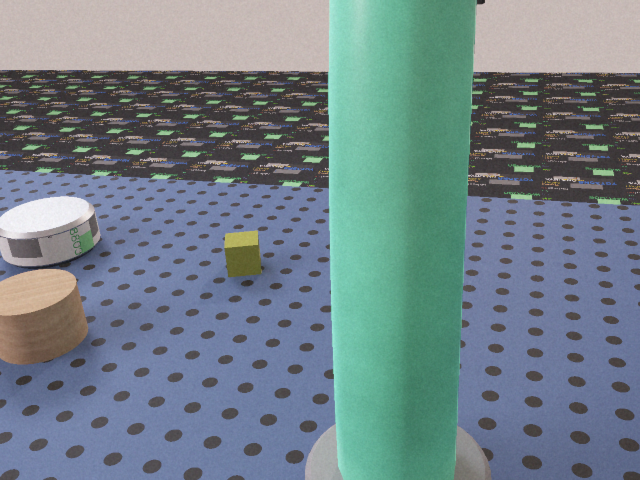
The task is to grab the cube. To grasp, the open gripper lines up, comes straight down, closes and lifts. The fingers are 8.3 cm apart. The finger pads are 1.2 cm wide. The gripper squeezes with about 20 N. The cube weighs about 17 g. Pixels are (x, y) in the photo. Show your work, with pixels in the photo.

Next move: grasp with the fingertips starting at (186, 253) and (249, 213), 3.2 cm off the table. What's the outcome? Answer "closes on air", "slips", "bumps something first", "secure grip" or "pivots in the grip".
Way in: clear.
Between the pads: nothing. They close 0.5 cm short of it.
Answer: closes on air
